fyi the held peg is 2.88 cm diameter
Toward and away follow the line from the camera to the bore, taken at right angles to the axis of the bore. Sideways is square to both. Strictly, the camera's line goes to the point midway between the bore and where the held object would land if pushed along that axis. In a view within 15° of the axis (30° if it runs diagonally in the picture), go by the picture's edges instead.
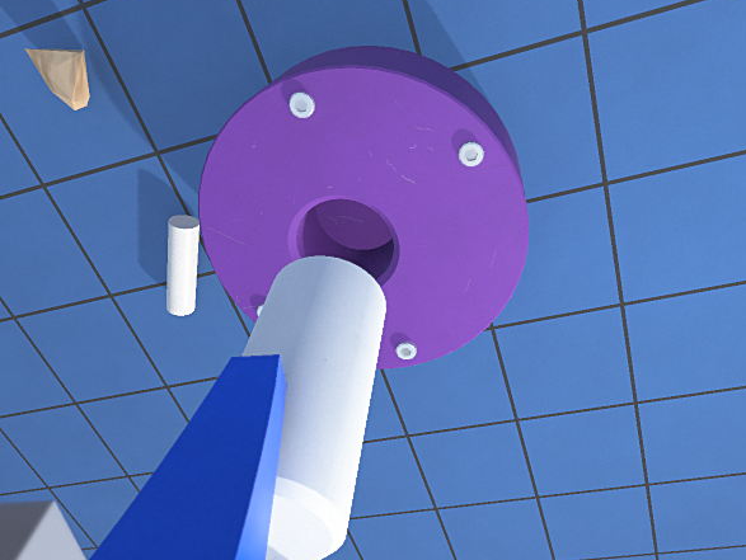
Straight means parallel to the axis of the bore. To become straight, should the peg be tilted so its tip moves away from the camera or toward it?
It should be tilted so its tip moves away from the camera.

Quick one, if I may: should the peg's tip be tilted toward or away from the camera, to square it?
Away

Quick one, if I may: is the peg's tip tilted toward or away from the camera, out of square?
Toward

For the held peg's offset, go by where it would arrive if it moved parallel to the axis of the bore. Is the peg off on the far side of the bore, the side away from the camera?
No

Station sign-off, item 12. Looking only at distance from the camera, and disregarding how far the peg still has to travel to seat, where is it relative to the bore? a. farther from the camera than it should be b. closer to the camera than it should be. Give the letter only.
b

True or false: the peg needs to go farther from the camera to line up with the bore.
True

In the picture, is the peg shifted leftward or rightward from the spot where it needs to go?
It's shifted rightward.

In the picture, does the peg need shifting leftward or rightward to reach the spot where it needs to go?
It needs shifting leftward.

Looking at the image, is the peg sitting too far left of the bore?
No

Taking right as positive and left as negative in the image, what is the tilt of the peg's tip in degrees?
-3°

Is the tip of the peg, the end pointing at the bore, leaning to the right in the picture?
No
